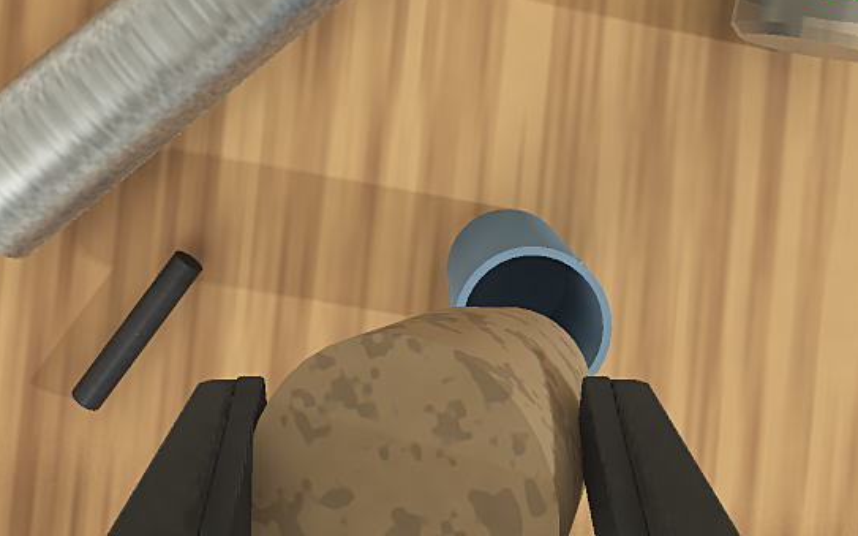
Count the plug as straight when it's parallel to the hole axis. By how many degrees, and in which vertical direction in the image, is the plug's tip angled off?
6° down
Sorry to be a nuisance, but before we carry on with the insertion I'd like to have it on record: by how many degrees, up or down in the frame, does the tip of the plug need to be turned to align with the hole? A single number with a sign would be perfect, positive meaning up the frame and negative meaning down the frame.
+6°
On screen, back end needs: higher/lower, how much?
Lower, 6°
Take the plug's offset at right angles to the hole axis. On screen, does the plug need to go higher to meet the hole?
No
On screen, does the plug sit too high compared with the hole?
Yes
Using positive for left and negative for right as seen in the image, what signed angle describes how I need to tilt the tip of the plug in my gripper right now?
19°
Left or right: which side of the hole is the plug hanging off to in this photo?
left
